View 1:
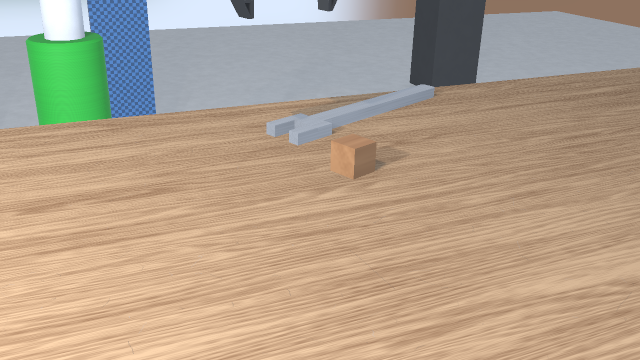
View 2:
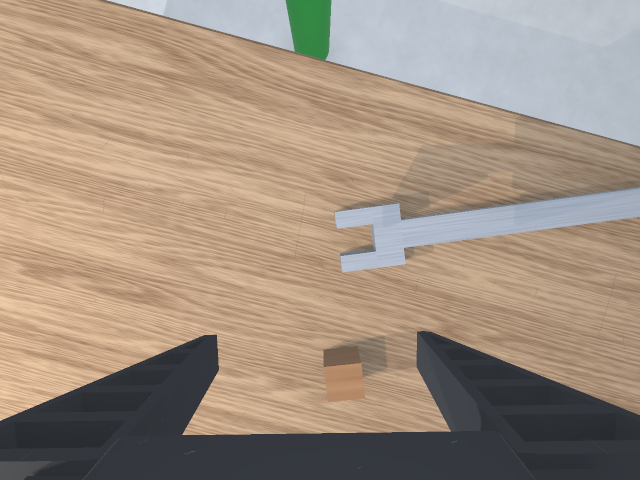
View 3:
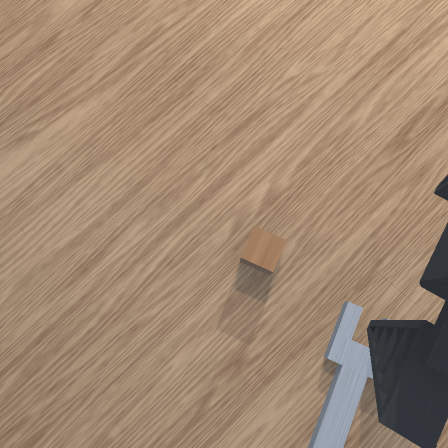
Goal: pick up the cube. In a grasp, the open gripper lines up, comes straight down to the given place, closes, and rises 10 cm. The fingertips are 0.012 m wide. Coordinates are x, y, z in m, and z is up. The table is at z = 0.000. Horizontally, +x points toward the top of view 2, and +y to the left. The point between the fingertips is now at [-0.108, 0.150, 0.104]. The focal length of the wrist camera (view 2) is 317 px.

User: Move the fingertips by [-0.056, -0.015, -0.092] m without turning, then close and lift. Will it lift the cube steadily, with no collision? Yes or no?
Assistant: Yes

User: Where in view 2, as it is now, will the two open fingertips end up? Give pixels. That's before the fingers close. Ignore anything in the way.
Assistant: [292, 369] and [394, 367]

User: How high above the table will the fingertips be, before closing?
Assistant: 0.012 m

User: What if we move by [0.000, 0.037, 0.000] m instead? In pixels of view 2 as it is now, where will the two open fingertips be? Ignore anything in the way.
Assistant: [105, 352] and [303, 348]

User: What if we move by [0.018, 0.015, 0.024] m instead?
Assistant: [122, 330] and [387, 325]

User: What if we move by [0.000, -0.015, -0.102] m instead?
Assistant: [291, 278] and [392, 276]

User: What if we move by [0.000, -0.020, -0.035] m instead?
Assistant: [288, 315] and [437, 312]

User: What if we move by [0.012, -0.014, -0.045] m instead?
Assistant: [279, 281] and [419, 279]

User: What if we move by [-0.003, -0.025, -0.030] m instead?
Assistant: [301, 326] and [455, 323]
